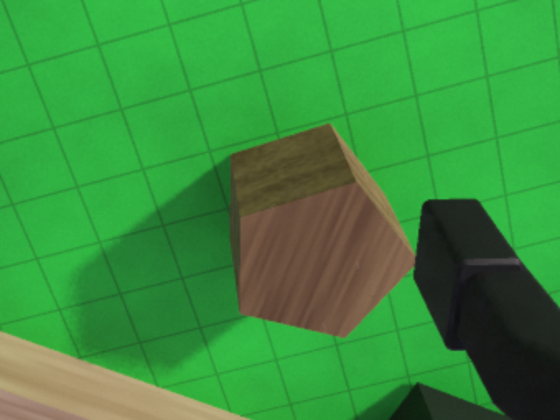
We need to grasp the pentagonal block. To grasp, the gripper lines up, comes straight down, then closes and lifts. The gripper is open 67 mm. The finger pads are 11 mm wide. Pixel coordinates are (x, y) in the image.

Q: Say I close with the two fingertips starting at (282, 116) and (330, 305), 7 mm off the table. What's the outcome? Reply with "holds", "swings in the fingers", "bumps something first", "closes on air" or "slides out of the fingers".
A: holds
